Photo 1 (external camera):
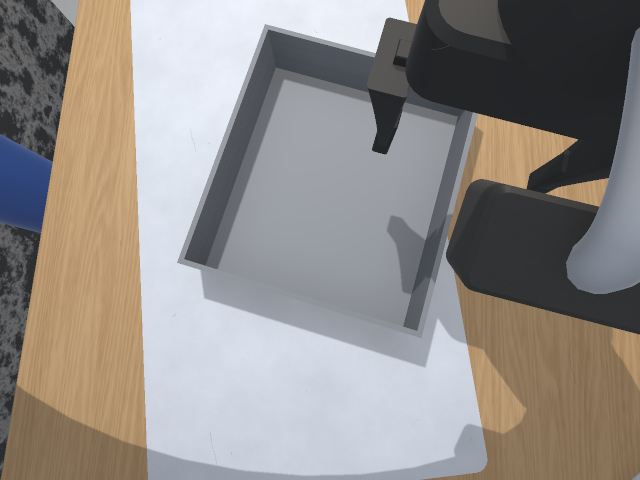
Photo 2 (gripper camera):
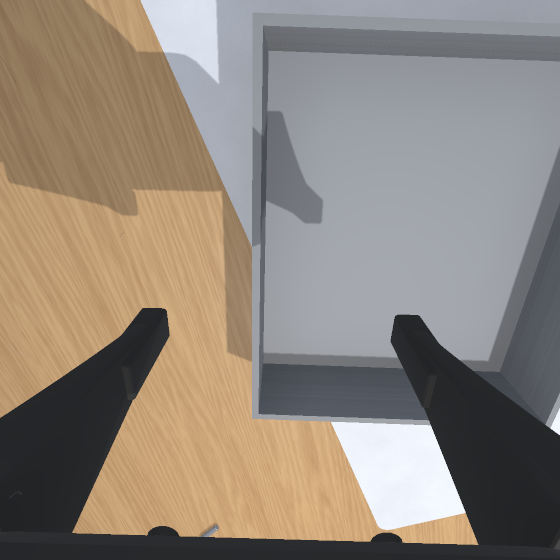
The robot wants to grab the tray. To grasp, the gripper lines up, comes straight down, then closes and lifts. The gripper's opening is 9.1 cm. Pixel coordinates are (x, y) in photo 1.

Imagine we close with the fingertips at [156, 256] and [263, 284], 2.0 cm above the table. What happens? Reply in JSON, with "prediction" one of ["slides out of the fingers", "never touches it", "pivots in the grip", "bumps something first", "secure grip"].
{"prediction": "bumps something first"}
